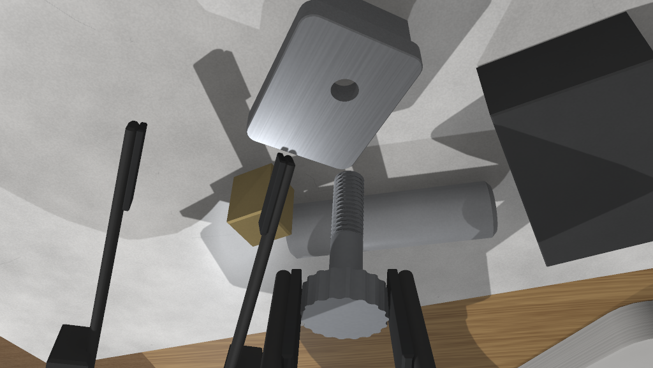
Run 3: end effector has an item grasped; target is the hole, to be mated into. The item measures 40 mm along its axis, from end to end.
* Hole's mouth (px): [344, 90]
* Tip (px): [349, 179]
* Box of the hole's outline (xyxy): [330, 79, 358, 101]
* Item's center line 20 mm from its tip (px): [346, 243]
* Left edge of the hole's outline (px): [330, 90]
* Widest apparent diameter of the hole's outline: 28 px
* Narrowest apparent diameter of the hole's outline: 22 px
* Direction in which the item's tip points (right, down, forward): [0.05, -0.75, 0.65]
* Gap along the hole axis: 34.4 mm
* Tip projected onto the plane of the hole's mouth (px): [346, 96]
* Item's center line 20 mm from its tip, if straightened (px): [351, 242]
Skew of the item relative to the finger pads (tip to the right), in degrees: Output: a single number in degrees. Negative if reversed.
3
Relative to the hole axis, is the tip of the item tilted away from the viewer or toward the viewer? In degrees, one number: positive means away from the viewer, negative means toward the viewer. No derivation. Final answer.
-1
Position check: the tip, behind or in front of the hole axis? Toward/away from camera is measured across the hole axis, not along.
Behind
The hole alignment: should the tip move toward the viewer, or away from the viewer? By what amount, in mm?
2.1 mm toward
